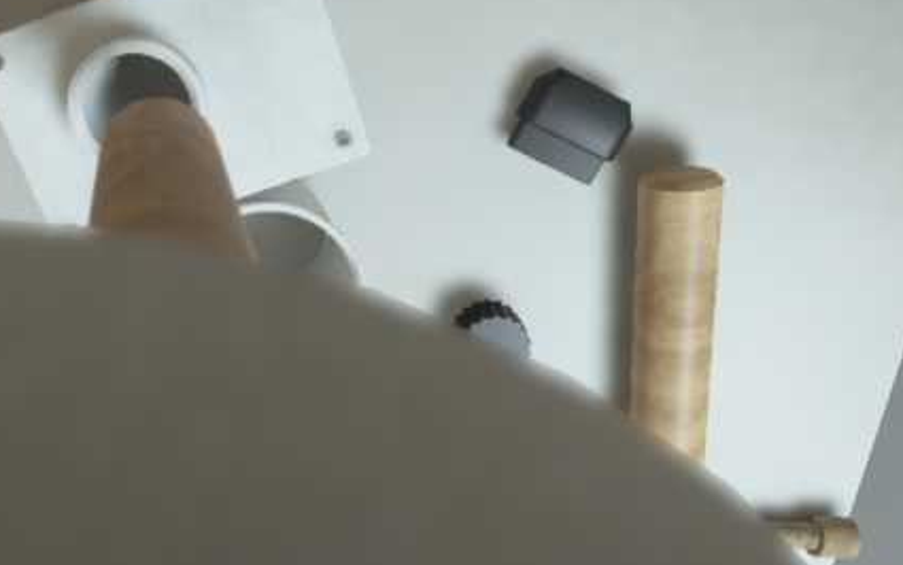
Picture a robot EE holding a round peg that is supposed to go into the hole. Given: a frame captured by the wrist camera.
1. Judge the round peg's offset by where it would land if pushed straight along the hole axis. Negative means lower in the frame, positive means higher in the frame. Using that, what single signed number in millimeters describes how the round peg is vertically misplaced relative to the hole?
-3.5 mm

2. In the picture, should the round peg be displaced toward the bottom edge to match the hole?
No

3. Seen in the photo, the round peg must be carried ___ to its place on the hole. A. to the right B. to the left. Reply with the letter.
B

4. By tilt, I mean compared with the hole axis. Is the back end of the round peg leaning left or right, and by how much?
Right, 8.3°
